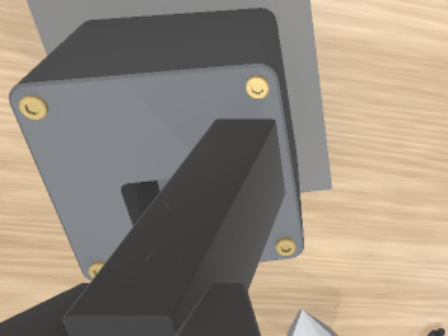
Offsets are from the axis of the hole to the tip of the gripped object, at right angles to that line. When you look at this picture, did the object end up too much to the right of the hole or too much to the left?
right
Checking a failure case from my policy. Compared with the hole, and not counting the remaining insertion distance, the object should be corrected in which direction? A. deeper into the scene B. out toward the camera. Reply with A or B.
A
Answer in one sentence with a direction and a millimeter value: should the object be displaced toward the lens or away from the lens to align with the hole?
It should be displaced 25.7 mm away from the lens.
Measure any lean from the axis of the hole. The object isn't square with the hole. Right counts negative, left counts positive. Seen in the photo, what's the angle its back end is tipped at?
11°
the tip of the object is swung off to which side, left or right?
right
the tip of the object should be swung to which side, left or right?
left
